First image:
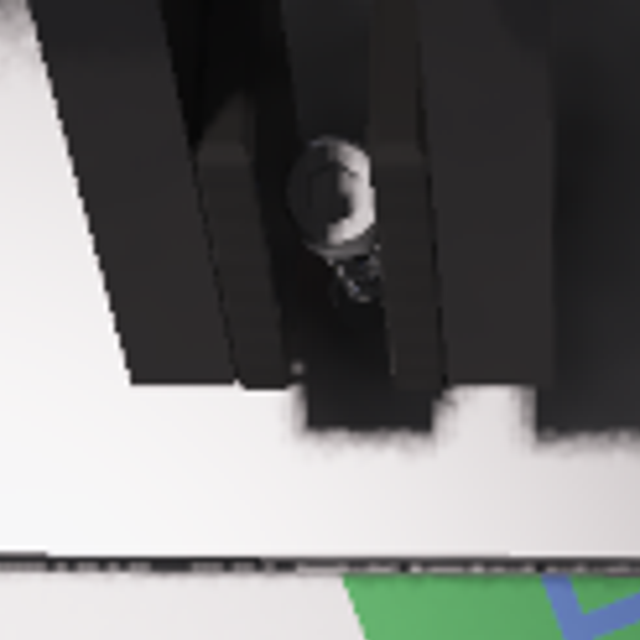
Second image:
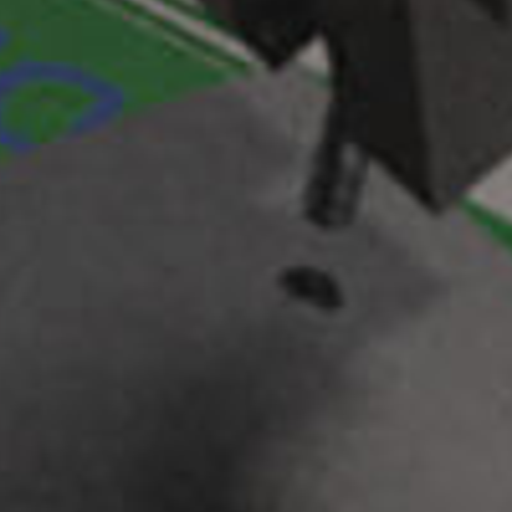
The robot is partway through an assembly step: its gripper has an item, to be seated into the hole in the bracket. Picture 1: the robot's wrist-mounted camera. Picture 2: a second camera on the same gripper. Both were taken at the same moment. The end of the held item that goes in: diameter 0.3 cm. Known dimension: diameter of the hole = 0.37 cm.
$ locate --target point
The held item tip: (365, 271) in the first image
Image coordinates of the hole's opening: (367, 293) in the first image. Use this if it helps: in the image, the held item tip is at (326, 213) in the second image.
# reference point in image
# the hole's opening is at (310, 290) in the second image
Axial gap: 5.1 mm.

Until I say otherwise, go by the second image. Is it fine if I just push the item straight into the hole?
Yes. It's lined up and straight, so push it straight in.
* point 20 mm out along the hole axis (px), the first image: (331, 208)
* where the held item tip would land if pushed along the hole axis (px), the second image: (305, 287)
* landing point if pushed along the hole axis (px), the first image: (373, 290)
